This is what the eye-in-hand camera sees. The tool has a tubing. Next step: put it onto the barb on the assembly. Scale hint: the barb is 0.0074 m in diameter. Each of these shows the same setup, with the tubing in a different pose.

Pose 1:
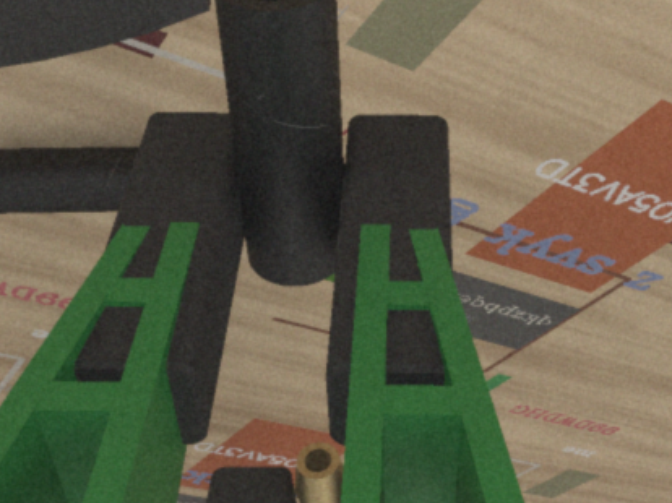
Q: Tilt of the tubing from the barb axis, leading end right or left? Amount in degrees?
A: 2° left
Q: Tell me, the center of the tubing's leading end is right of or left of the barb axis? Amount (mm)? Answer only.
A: 1.2 mm right
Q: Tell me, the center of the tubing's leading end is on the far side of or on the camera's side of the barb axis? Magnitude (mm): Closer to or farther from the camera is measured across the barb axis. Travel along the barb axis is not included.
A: 2.7 mm to the far side
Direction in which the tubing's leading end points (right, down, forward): [-0.01, 0.77, 0.64]

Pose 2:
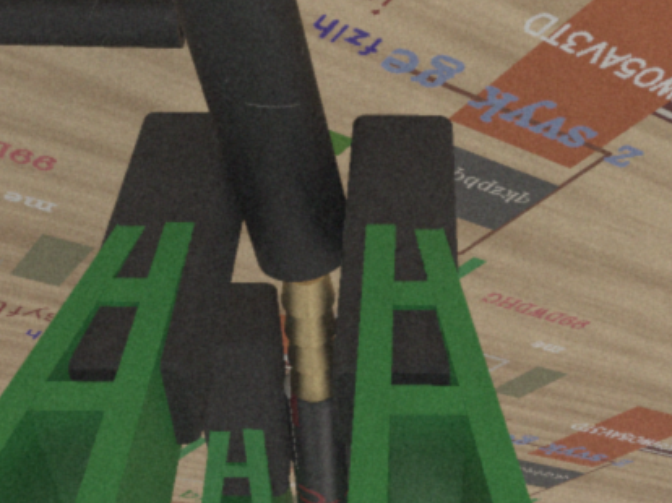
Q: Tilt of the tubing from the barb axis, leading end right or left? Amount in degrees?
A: 9° right
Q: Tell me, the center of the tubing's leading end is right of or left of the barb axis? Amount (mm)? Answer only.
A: 0.3 mm right
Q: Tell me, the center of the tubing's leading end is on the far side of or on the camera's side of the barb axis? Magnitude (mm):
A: 12.2 mm to the camera's side
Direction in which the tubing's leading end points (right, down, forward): [0.16, 0.82, 0.55]
